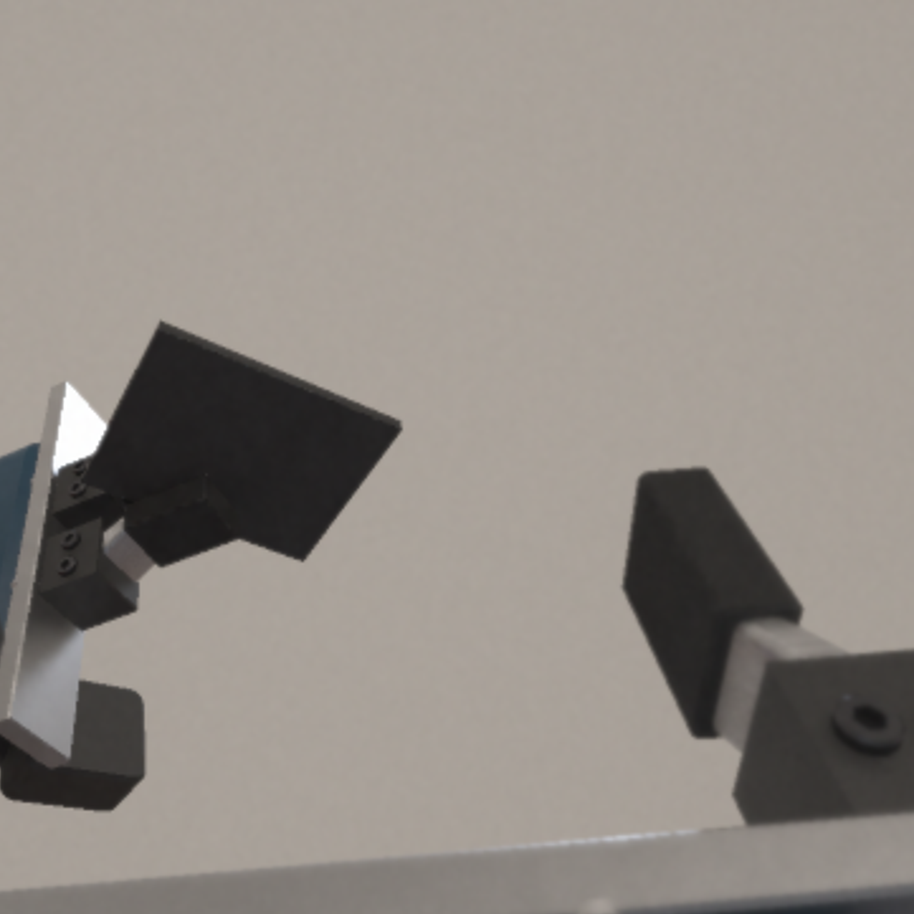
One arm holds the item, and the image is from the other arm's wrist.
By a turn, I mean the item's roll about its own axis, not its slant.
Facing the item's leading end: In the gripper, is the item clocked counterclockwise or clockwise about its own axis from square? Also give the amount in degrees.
clockwise, 6.0 deg
